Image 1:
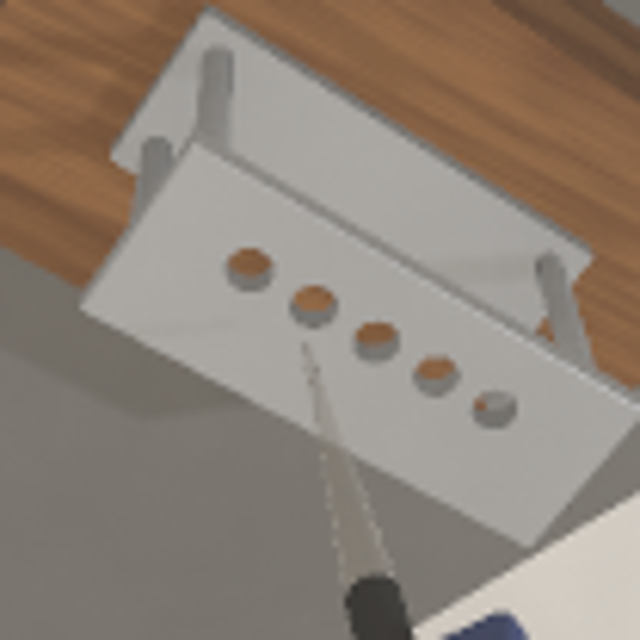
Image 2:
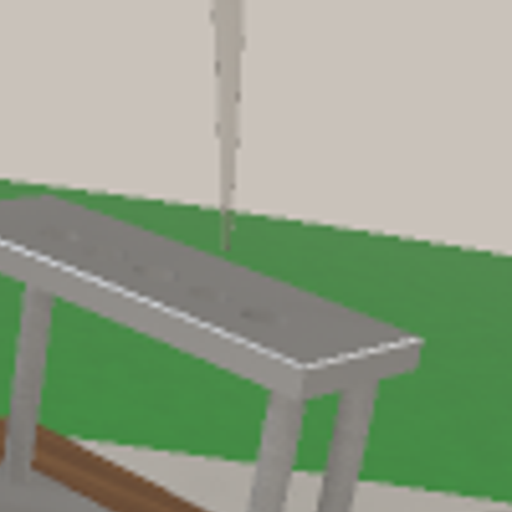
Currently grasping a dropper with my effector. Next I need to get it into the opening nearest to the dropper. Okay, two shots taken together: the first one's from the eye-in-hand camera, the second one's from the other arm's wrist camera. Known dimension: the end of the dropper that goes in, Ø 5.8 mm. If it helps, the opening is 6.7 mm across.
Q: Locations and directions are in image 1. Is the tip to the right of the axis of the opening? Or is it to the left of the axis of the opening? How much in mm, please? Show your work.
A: Tip at [305, 344], opening at [314, 307]
Gap along the axis ≈ 6.5 mm
Pushed straight in, it lands at [305, 320]
Its miss has a component of 9.6 px to the left
Scale that way ≈ 7.36 px/mm
Offset = 9.6 / 7.36 = 1.3 mm
=> left, 1.3 mm
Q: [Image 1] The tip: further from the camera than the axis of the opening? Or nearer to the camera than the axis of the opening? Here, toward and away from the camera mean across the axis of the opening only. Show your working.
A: Image 1: tip at [305, 344], opening at [314, 307]
Image 2: tip at [226, 249], opening at [209, 294]
Let g be the gap along the axis, d the offset away from image 1's camera, and s the offset to the right in image 1
s ≈ -1.3 mm
In image 1 it looks 4.9 mm out along the axis: 0.48 g + 0.88 d = 4.9
In image 2 it looks 6.8 mm out along the axis: 0.96 g + 0.28 d + 0.01 s = 6.8
Solving: g = 6.5 mm, d = 2.0 mm
=> further
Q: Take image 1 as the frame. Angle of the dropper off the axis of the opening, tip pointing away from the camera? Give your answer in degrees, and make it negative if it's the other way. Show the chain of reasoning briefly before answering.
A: Tip at [305, 344]
50 mm back along its center line: [372, 594]
If it were straight, that would be at [312, 573]
The difference has a component of 27.1 px further from the camera
At about 7.3 px/mm, that's 27.1 / 7.3 = 3.7 mm
Its tail end leans asin(3.7 / 50) = 4° that way, so its tip points nearer to the camera
=> -4
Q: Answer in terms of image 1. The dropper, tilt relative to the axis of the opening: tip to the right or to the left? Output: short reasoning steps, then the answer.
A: Tip at [305, 344]
50 mm back along its center line: [372, 594]
If it were straight, that would be at [312, 573]
The difference has a component of 59.1 px to the right
At about 9.12 px/mm, that's 59.1 / 9.12 = 6.5 mm
Its tail end leans asin(6.5 / 50) = 7° that way, so its tip points to the left
=> left
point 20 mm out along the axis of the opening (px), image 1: [317, 383]
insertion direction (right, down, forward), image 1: [-0.14, -0.50, 0.86]
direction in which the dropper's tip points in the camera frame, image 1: [-0.26, -0.55, 0.79]
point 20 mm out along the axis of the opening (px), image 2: [229, 158]
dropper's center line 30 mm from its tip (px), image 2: [228, 38]
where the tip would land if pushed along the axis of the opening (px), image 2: [219, 292]
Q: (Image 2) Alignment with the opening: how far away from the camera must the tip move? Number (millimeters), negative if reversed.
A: -2.0
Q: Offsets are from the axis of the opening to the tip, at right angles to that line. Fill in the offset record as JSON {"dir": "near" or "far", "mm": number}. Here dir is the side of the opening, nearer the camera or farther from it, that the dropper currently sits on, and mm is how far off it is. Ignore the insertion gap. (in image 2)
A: {"dir": "far", "mm": 2.0}
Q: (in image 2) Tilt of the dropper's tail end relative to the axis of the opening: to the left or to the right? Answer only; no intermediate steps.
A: left
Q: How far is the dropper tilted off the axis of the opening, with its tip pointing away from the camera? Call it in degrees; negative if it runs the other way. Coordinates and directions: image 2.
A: -5
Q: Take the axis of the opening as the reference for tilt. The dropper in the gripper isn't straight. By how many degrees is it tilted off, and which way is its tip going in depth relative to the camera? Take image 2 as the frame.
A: 5°, tip toward the camera
